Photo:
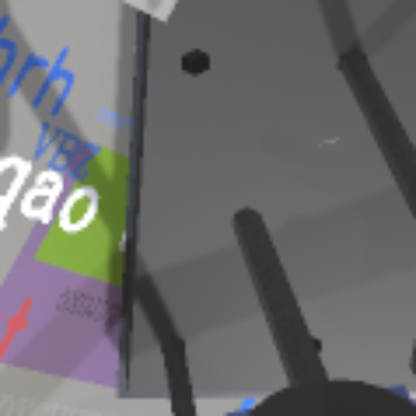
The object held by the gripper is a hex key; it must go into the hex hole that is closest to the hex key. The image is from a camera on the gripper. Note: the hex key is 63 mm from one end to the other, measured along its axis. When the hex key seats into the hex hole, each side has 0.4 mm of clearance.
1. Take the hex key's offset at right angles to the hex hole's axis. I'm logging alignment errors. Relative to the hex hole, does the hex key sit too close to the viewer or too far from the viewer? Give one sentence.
It sits too far from the viewer.
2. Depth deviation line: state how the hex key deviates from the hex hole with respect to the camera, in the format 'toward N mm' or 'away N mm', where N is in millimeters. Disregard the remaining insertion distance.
away 7 mm
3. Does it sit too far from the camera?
Yes.
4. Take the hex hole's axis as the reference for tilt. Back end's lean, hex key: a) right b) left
a
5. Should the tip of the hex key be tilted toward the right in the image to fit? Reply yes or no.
yes
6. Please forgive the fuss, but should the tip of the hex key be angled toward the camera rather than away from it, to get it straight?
Yes
